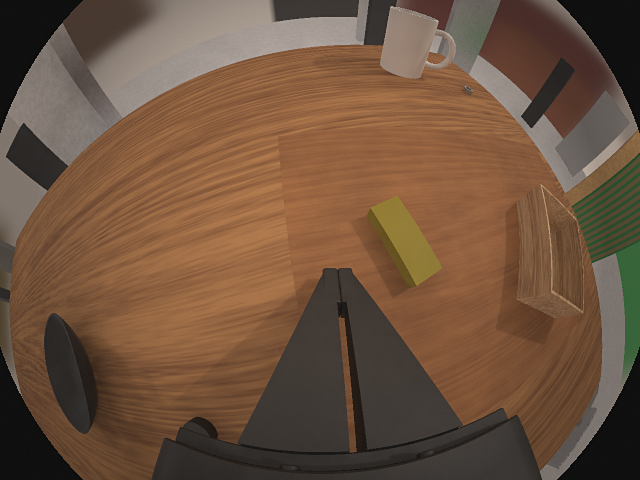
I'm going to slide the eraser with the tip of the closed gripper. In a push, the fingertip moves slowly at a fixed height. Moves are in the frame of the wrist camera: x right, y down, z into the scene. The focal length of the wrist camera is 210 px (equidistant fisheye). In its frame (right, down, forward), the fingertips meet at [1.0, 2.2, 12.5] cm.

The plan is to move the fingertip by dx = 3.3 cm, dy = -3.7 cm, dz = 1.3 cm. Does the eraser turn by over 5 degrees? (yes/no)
yes
